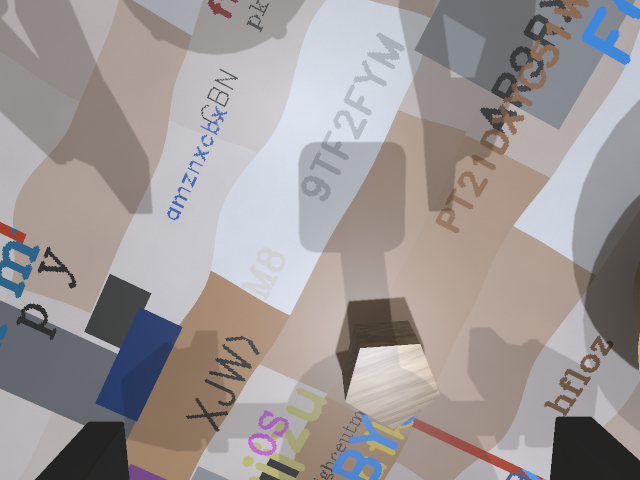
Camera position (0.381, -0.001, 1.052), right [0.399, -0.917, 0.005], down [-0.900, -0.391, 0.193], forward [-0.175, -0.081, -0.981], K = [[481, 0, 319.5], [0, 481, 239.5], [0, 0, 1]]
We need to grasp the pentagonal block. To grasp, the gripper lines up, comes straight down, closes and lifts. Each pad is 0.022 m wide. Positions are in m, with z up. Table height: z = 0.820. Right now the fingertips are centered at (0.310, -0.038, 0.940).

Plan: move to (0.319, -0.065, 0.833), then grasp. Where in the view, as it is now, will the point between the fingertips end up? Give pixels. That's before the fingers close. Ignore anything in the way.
(387, 320)

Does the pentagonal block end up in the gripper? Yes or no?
Yes

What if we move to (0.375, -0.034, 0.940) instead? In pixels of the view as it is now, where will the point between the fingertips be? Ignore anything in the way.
(434, 225)

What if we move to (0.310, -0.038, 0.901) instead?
(334, 384)

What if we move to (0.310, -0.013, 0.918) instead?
(258, 380)

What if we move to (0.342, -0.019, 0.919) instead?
(320, 298)
